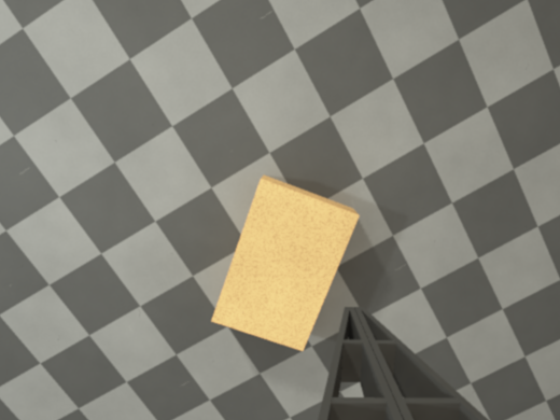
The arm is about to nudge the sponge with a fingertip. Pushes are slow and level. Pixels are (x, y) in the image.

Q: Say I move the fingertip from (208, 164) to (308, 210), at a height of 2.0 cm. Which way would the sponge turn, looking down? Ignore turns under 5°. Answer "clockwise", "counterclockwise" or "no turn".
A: clockwise
